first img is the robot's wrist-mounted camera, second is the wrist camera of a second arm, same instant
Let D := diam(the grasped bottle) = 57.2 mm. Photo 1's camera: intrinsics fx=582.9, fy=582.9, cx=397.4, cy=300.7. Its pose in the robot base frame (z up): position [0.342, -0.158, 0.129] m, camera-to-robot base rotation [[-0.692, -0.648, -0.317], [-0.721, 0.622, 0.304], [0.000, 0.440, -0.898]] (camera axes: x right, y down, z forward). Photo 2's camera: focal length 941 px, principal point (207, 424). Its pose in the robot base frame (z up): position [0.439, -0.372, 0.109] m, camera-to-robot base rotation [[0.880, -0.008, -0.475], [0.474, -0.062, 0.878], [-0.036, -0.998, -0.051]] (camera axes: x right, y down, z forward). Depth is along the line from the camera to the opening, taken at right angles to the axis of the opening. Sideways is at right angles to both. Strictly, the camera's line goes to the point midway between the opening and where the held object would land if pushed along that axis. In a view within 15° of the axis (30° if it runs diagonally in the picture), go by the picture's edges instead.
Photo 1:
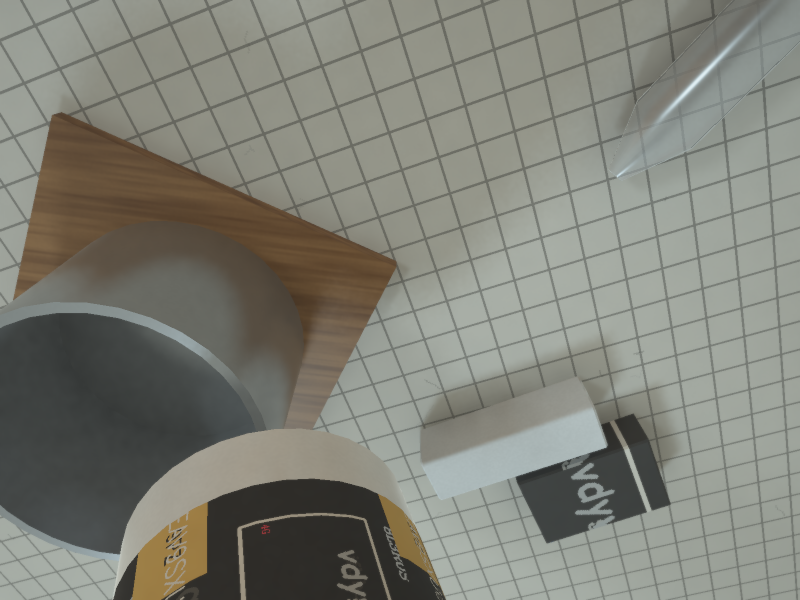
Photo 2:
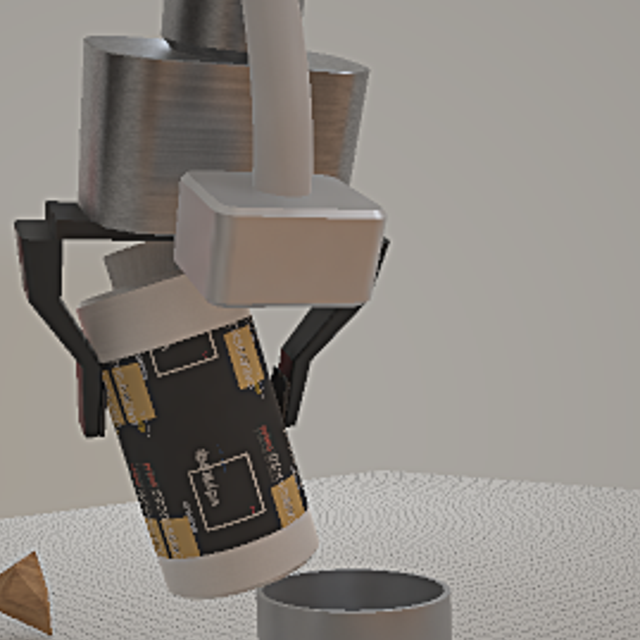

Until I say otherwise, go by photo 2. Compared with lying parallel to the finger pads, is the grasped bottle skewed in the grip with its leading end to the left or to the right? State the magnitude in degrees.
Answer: 16.2° right
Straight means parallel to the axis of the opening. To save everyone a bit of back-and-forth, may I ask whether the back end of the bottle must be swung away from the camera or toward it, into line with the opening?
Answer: Away
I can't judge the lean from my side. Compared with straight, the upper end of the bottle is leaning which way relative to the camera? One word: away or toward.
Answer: toward
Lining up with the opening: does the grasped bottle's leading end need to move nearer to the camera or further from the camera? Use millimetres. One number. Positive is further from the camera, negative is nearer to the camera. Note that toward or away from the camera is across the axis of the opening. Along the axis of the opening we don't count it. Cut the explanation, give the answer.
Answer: -2.2
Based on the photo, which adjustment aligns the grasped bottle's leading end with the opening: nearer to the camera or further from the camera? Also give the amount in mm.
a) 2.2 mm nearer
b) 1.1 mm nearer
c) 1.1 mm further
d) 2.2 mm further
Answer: a
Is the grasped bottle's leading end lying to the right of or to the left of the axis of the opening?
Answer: Left
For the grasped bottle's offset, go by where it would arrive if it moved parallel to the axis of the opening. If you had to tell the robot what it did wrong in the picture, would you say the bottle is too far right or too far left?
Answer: I'd say it's too far left.
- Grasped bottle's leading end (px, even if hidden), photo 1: (271, 535)
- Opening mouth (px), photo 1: (108, 448)
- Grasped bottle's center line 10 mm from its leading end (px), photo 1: (276, 574)
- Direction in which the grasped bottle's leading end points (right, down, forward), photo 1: [-0.28, -0.41, 0.87]
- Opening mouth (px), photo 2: (351, 588)
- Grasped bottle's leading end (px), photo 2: (244, 567)
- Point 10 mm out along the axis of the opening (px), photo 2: (351, 560)
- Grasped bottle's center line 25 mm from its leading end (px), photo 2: (223, 502)
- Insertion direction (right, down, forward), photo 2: [0.04, 1.00, 0.05]
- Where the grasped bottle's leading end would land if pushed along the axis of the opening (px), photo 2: (245, 588)
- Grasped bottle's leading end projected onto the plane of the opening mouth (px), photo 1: (278, 507)
